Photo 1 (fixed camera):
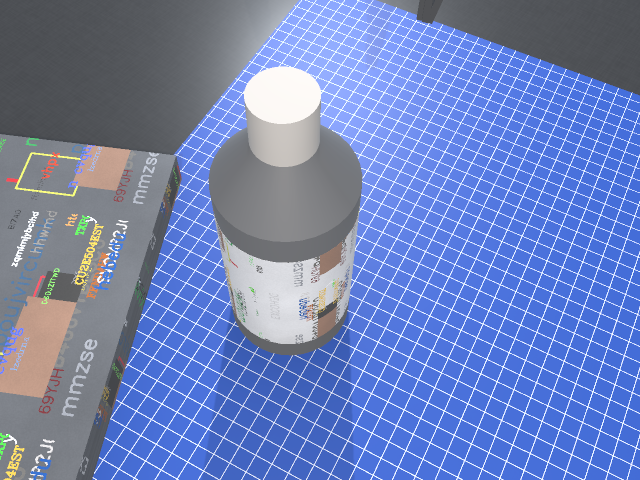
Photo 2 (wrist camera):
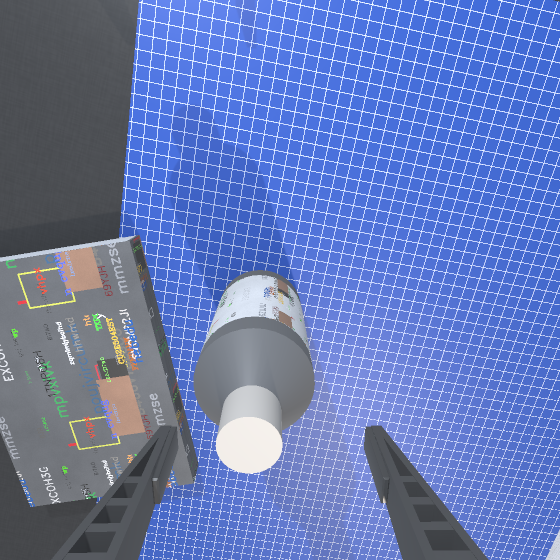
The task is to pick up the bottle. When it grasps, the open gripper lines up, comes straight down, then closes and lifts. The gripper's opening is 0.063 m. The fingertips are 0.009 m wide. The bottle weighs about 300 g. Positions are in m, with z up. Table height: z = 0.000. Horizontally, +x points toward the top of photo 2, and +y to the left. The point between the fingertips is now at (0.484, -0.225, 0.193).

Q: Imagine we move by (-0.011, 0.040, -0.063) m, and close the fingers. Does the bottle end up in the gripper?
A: No.
